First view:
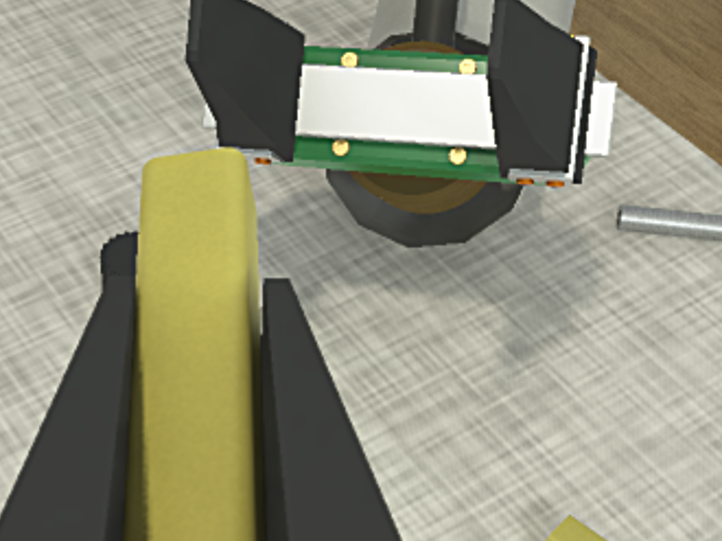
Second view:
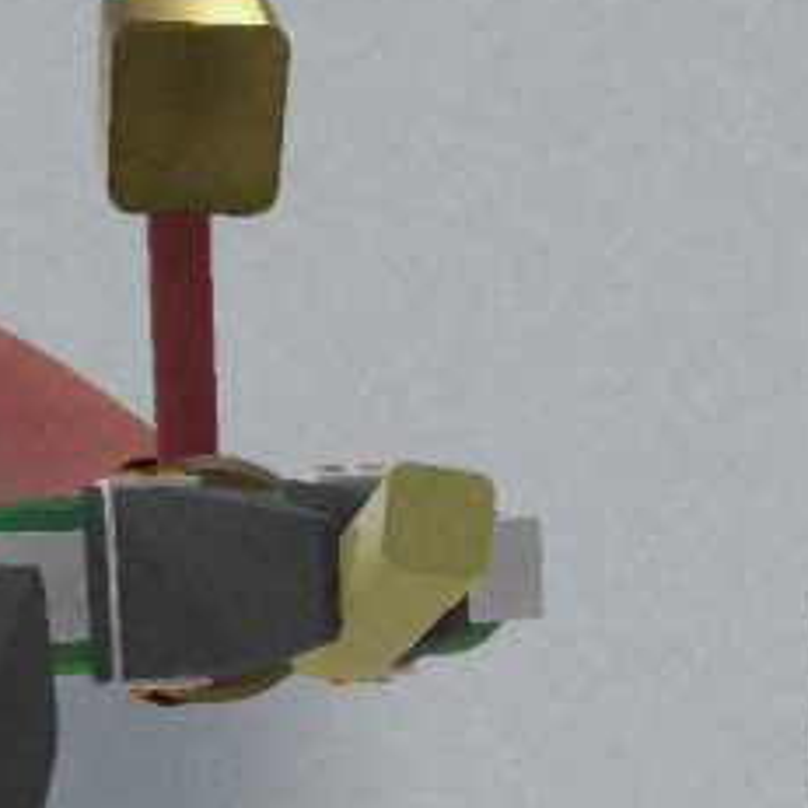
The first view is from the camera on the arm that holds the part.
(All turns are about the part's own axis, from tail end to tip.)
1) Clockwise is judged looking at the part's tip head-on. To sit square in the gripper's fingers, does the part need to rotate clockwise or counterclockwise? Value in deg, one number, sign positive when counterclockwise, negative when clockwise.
10.9
